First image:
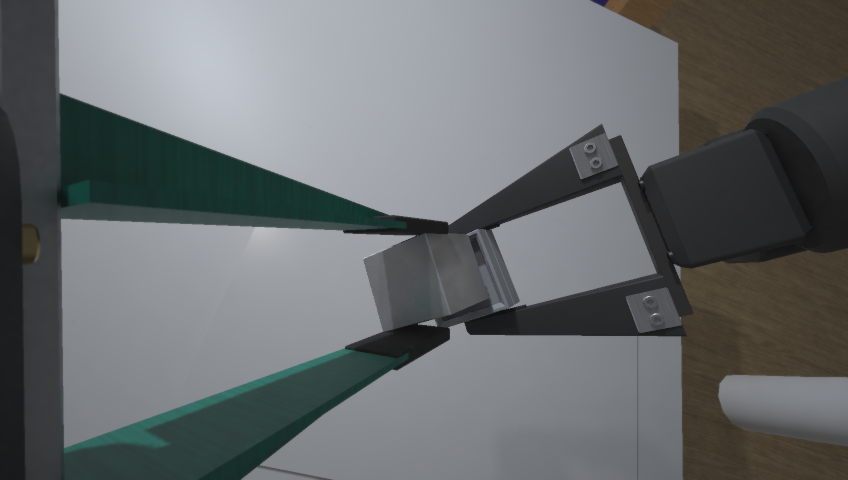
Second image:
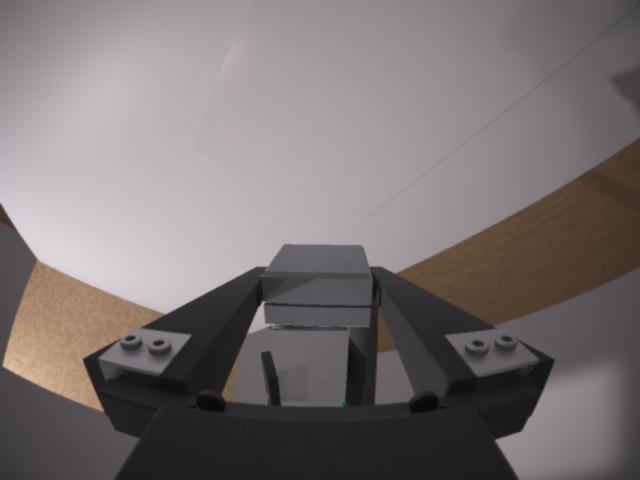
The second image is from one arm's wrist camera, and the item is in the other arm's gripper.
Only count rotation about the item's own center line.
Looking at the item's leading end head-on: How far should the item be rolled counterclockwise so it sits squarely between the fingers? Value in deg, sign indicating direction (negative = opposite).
18
